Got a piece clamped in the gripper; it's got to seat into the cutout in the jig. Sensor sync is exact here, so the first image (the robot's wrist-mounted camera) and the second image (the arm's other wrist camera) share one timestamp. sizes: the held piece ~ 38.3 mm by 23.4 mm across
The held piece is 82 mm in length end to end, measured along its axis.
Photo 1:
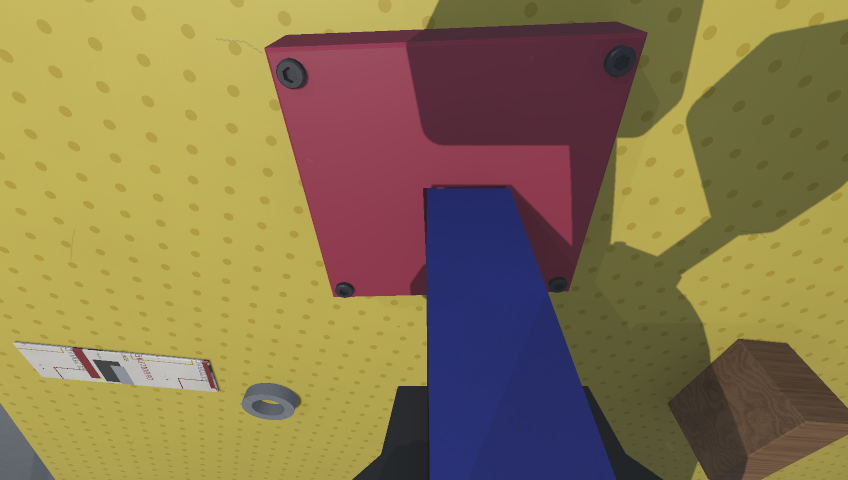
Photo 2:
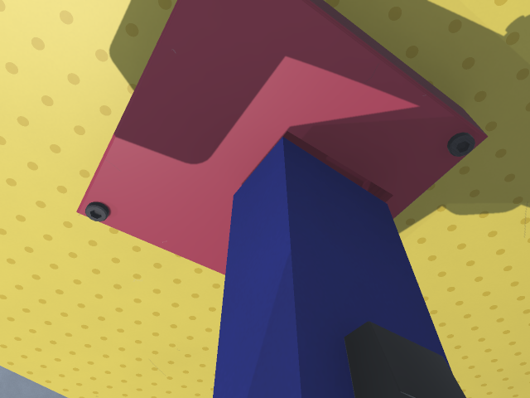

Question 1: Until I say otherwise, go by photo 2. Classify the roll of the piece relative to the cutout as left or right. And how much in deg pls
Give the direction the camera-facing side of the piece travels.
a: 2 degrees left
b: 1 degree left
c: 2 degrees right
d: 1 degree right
c

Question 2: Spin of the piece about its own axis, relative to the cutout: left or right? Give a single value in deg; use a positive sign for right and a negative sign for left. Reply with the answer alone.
2

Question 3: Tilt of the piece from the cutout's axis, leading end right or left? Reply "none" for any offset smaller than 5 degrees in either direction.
none

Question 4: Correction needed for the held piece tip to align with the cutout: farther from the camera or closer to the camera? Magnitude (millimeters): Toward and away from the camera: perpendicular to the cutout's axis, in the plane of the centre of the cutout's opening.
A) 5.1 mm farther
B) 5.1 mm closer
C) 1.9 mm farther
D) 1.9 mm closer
C

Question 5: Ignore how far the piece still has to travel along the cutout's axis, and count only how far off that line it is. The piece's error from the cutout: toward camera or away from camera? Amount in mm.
Toward camera, 1.9 mm.

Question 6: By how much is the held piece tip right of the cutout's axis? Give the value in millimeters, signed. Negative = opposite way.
-1.9

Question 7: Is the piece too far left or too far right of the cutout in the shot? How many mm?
Left, 1.9 mm
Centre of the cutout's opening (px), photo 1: (462, 238)
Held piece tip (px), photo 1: (463, 241)
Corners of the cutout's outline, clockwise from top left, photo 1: (422, 187), (506, 185), (494, 280), (426, 282)
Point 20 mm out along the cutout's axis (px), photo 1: (468, 282)
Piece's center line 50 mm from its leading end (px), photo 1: (484, 392)
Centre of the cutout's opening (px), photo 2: (316, 193)
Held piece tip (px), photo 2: (311, 199)
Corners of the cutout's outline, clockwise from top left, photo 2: (287, 130), (393, 195), (340, 243), (239, 191)
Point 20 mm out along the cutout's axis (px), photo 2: (324, 240)
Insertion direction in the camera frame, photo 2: [0.00, -0.62, 0.78]
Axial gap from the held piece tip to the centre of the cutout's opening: 4.8 mm
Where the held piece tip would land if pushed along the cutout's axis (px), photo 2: (309, 189)
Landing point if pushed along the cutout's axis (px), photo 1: (462, 232)
